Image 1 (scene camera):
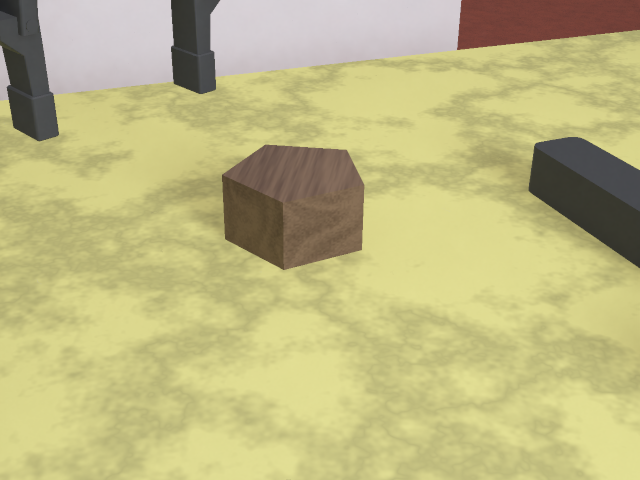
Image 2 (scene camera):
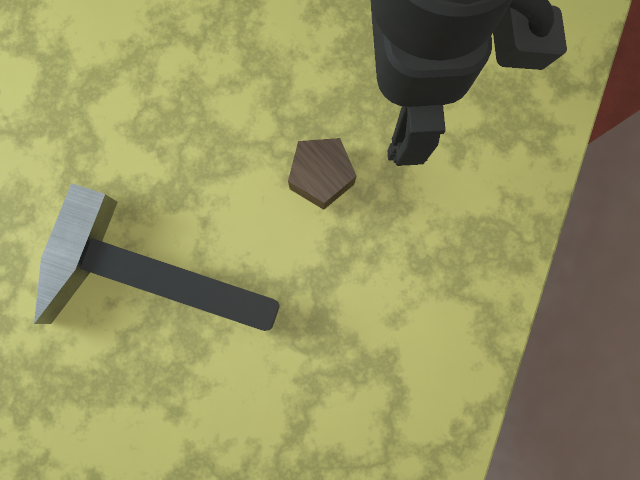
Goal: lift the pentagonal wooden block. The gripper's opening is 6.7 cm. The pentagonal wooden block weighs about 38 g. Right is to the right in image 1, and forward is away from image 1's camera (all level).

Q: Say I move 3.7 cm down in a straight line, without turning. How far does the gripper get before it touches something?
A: All the way
